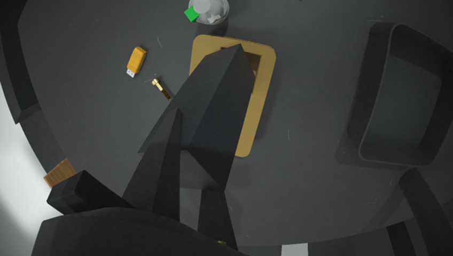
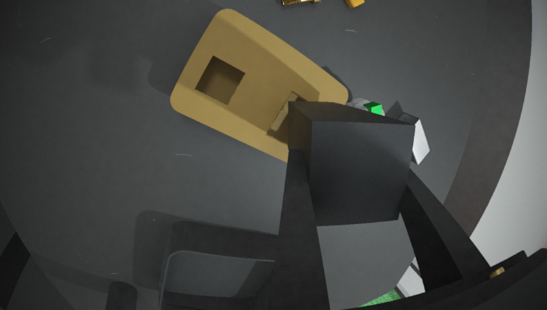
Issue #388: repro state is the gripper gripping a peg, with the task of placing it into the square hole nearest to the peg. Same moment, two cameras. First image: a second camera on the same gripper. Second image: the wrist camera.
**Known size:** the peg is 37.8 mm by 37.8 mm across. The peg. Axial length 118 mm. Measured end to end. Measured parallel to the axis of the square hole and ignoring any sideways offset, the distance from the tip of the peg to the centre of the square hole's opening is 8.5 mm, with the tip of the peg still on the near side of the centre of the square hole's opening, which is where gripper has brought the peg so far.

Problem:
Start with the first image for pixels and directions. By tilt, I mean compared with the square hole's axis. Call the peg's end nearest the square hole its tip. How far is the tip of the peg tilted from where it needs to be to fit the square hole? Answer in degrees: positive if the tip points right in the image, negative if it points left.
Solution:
+2°
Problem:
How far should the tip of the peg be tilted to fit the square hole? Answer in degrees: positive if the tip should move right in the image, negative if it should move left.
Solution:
-2°
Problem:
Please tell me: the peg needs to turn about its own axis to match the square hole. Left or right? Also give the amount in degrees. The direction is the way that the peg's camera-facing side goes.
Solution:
right, 31°
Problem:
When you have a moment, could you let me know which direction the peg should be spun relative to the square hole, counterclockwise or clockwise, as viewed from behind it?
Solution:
Clockwise
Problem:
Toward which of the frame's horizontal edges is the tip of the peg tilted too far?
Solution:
Toward the top edge
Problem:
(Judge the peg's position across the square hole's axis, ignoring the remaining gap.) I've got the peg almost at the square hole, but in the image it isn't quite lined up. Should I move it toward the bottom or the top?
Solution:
bottom
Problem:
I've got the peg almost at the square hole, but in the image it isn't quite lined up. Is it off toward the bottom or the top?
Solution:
top
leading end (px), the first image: [230, 66]
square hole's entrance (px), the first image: [236, 70]
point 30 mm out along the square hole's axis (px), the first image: [230, 76]
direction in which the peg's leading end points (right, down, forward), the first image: [0.25, -0.72, 0.65]
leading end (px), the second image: [310, 124]
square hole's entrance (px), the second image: [298, 124]
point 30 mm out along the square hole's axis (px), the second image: [313, 136]
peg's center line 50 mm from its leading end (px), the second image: [323, 136]
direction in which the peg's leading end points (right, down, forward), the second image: [0.00, -0.28, 0.96]
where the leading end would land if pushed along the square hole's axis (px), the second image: [306, 121]
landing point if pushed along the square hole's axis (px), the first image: [232, 64]
